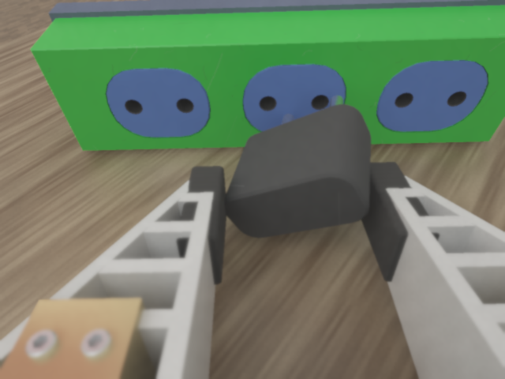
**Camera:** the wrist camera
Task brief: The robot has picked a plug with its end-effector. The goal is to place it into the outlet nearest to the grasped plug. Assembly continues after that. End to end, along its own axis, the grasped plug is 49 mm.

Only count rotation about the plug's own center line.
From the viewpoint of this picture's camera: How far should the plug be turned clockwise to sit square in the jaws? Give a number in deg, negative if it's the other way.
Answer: 31
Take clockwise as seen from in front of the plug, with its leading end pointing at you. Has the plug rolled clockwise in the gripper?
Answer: yes
